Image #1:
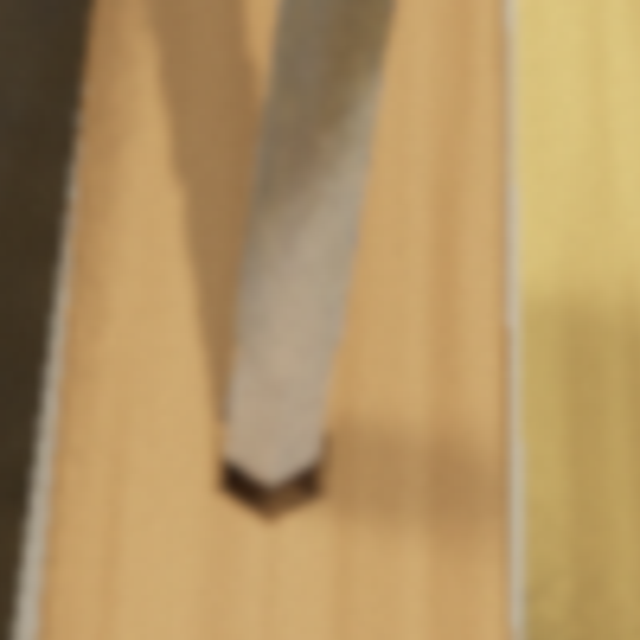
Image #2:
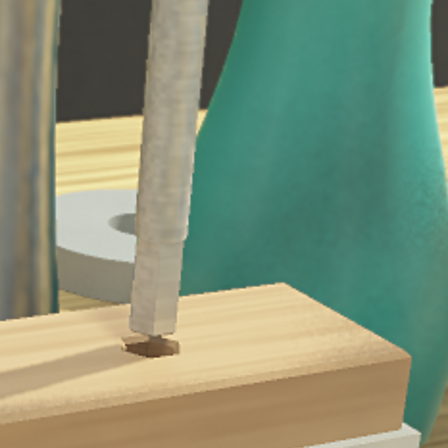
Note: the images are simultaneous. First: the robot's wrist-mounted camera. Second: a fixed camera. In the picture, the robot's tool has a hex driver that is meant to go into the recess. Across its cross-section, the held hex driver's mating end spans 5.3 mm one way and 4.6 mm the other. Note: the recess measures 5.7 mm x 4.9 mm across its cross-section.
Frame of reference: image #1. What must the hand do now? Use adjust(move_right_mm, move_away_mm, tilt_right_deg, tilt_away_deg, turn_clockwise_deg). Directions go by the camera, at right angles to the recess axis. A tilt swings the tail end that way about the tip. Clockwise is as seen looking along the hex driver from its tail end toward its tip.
adjust(0.2, 0.0, 0, 0, 0)
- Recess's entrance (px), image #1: (271, 456)
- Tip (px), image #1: (271, 436)
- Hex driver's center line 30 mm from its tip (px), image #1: (324, 82)
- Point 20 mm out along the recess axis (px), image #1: (306, 232)
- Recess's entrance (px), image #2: (150, 346)
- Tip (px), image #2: (152, 329)
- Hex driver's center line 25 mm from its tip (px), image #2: (173, 84)
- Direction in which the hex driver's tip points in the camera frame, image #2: [-0.06, 0.90, 0.44]
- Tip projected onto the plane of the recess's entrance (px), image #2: (150, 346)
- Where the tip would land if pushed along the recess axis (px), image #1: (268, 456)
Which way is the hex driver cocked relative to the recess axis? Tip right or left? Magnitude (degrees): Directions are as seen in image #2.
0°
